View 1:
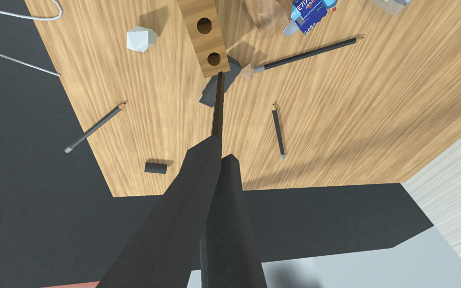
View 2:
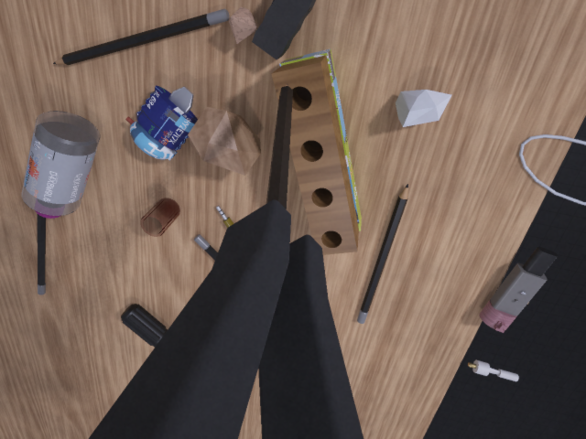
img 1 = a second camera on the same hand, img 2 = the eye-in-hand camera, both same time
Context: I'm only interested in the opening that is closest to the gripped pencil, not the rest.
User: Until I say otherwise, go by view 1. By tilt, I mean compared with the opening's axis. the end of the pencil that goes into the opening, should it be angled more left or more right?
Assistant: left
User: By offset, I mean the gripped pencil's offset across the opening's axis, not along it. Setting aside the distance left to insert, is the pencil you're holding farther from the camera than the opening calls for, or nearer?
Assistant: Farther
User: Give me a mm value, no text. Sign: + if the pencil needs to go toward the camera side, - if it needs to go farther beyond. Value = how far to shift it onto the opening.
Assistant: 10
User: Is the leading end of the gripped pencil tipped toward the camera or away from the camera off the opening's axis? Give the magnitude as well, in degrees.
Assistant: away, 10°
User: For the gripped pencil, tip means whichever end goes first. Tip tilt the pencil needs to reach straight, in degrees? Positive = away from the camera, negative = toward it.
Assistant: -10°
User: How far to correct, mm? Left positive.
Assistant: 4 mm
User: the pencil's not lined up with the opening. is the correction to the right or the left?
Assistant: to the left
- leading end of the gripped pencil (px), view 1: (221, 70)
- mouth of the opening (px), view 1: (214, 59)
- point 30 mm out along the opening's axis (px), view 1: (217, 73)
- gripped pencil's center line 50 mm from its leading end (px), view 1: (219, 91)
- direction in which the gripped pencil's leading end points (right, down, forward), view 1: [0.02, -0.62, 0.78]
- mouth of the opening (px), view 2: (300, 98)
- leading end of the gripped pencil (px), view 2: (287, 84)
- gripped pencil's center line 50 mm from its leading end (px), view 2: (283, 122)
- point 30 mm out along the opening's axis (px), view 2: (291, 111)
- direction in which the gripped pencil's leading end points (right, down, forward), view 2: [0.02, -0.62, 0.78]
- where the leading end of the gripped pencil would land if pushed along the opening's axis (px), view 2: (289, 82)
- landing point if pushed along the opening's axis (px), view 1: (220, 67)
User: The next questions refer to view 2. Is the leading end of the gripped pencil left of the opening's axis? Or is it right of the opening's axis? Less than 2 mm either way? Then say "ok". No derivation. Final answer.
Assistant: left
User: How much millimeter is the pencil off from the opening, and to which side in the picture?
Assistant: 6 mm to the left
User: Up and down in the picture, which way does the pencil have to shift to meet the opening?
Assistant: Down
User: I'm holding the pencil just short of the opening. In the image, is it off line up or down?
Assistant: up
